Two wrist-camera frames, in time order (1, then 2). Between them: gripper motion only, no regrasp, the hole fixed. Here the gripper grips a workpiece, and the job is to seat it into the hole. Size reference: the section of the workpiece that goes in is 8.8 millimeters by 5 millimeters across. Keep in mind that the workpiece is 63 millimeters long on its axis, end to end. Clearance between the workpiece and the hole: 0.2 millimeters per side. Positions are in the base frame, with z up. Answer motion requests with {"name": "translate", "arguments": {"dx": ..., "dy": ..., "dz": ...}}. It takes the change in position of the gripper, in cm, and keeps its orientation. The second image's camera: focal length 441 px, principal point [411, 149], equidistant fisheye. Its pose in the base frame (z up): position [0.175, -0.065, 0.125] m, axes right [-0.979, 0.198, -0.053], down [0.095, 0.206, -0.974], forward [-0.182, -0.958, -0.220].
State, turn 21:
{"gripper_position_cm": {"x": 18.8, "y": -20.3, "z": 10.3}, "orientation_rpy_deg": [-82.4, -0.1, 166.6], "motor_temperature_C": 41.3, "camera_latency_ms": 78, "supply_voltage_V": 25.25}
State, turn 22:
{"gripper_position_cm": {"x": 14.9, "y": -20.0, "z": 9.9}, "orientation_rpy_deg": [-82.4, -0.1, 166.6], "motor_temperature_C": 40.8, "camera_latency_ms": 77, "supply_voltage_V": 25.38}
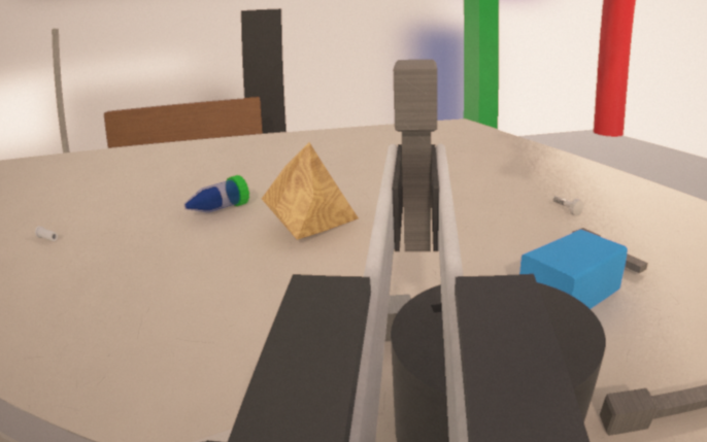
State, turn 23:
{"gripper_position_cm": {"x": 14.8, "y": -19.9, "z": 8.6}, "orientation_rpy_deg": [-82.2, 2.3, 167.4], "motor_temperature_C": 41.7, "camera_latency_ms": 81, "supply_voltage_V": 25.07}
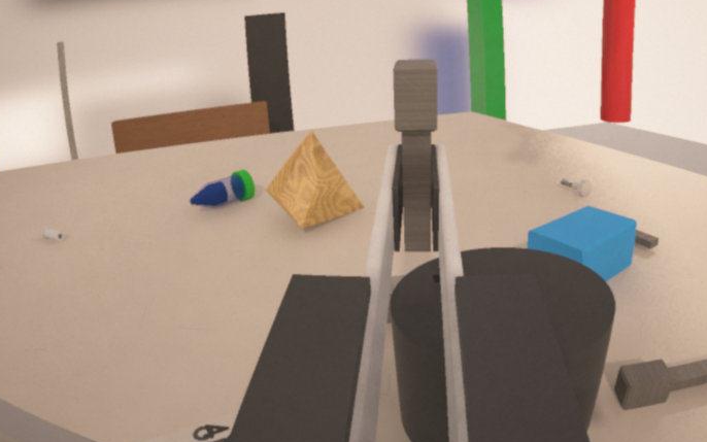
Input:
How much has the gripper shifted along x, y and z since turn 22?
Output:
{"x": -0.1, "y": 0.1, "z": -1.3}
